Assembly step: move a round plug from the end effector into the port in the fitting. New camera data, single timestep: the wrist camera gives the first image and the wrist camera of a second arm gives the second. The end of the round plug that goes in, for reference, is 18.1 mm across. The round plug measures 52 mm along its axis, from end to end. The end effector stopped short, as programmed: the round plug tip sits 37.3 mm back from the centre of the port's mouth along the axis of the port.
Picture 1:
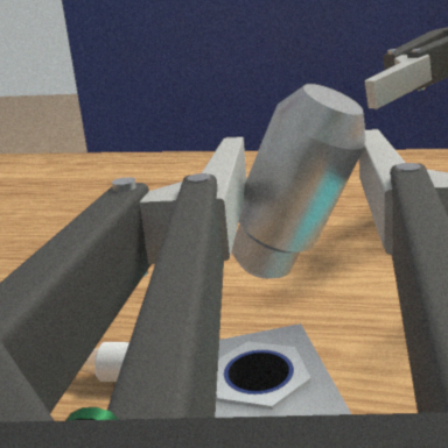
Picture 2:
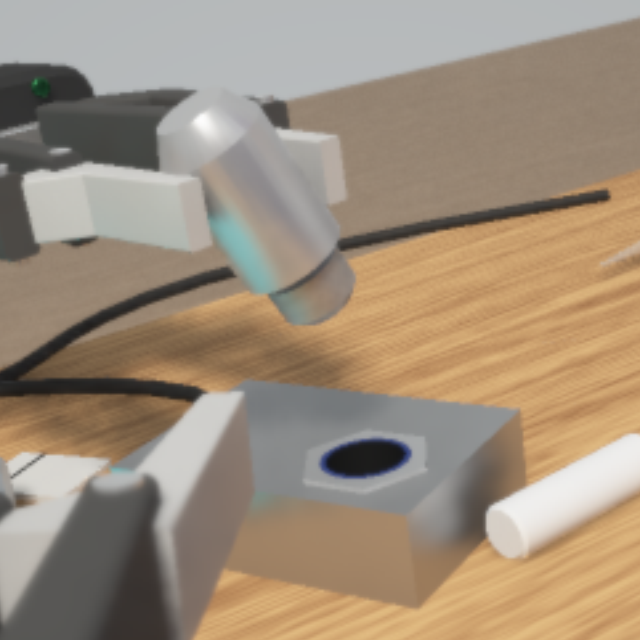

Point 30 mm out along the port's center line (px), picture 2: (348, 335)
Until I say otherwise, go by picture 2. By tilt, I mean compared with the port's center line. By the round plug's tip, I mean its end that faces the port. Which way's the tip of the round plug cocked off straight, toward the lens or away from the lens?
Away
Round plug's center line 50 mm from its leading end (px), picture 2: (194, 117)
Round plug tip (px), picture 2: (326, 305)
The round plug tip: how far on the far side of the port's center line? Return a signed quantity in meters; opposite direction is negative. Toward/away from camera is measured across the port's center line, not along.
0.0003
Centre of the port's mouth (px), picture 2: (365, 457)
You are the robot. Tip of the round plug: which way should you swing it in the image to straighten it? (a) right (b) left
b
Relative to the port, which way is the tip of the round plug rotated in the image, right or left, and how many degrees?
Right, 24 degrees
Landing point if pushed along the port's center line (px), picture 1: (267, 376)
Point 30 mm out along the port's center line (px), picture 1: (251, 282)
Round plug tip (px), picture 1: (258, 263)
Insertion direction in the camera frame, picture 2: [0.13, 0.90, 0.42]
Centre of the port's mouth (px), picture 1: (258, 370)
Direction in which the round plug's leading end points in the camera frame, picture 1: [-0.35, 0.84, 0.42]
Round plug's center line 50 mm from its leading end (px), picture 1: (330, 105)
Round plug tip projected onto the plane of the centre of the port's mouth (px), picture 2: (349, 459)
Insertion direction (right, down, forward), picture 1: [0.07, 0.95, 0.31]
